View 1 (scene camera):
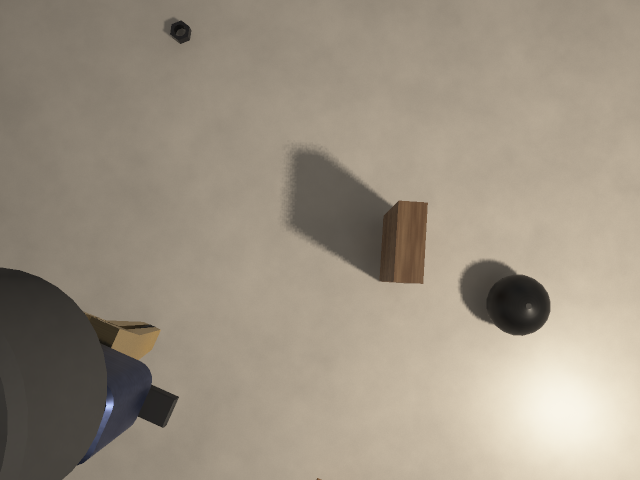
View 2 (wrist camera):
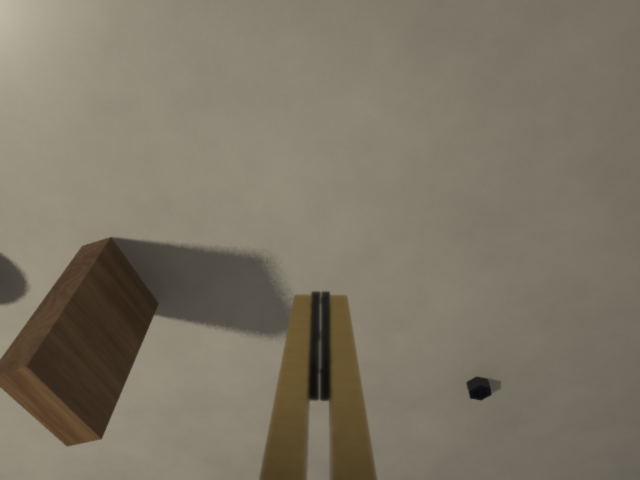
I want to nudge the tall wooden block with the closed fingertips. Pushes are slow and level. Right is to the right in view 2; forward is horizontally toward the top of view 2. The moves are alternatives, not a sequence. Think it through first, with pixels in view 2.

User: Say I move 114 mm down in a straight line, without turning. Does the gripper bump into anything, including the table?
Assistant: Path of the gripper's tip: [320, 311] to [323, 124]
Height above the table: 160 mm to 46 mm
Nothing is in the way.
Answer: No.

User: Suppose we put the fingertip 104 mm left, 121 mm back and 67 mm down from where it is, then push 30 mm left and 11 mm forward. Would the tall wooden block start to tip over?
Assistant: Center of mass: [90, 332]
Path: [109, 397] to [40, 381]
The push is 93 mm up, and the edge of the base is 12 mm past the center of mass.
Tipping takes table friction over about 0.1, and most tables have more.
Answer: Yes

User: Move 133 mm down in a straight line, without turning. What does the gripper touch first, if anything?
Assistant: Path of the gripper's tip: [320, 311] to [323, 108]
Height above the table: 160 mm to 26 mm
Nothing is in the way.
Answer: Nothing
